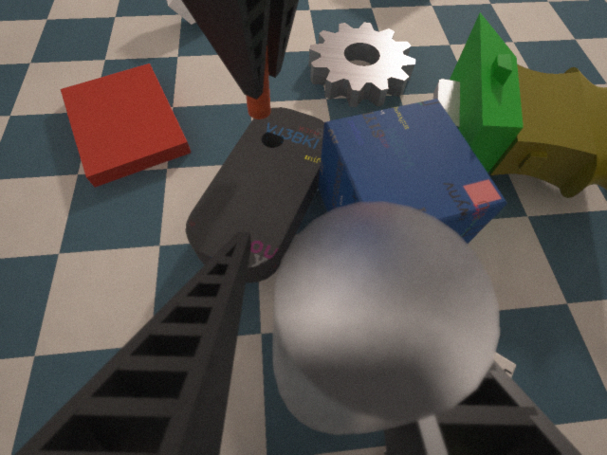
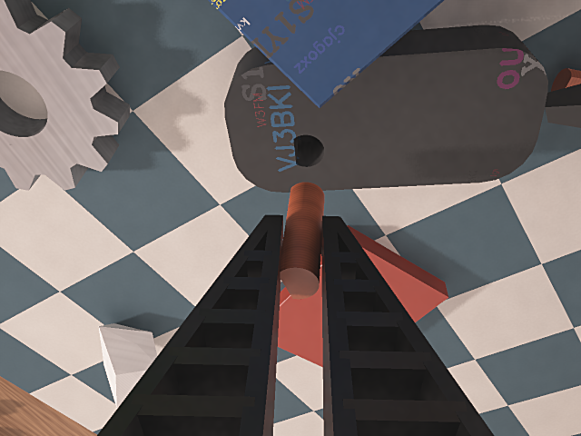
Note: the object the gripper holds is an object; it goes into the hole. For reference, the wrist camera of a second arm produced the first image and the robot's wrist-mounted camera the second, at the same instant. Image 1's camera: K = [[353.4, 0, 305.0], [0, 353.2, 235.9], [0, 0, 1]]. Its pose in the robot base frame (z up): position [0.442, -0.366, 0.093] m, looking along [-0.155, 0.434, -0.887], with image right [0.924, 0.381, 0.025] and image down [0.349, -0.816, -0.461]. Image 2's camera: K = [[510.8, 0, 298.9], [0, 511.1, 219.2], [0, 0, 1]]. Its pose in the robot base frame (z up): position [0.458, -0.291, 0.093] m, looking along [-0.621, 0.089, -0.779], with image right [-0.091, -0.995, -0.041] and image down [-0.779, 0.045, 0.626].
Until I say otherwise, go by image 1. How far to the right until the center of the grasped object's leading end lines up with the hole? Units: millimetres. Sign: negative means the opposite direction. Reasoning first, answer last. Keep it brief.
Tip at (259, 111), hole at (272, 139)
Gap along the axis ≈ 12.2 mm
Pushed straight in, it lands at (262, 135)
Its miss has a component of 10.0 px to the left
Scale that way ≈ 2.64 px/mm
Offset = 10.0 / 2.64 = 3.8 mm
So: 3.8
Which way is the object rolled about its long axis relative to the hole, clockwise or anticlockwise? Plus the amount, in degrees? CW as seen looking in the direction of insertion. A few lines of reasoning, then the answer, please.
Across its tip, its midline runs from (248, 110) to (270, 112)
Matched to the hole, that would run from (249, 107) to (269, 114)
So it's rolled about 18° anticlockwise
So: 18° anticlockwise
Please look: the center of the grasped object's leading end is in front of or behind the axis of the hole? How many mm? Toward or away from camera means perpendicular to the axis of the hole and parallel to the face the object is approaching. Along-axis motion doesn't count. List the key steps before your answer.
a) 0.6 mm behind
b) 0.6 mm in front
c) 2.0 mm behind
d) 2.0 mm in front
Image 1: tip at (259, 111), hole at (272, 139)
Image 2: tip at (306, 197), hole at (305, 151)
Let g be the gap along the axis, d the offset away from image 1's camera, and s the offset to the right in image 1
s ≈ -3.8 mm
In image 1 it looks 9.7 mm out along the axis: 0.68 g + 0.73 d + 0.01 s = 9.7
In image 2 it looks 0.7 mm across the axis (right is positive): -0.8 d - 0.61 s = 0.7
Solving: g = 12.1 mm, d = 2.0 mm
So: c
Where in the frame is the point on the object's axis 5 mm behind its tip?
(258, 99)
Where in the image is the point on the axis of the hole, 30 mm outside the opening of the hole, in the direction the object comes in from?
(266, 69)
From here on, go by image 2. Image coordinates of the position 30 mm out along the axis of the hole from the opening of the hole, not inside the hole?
(300, 235)
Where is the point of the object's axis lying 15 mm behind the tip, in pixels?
(301, 242)
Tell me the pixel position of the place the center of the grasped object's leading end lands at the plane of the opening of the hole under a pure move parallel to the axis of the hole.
(307, 166)
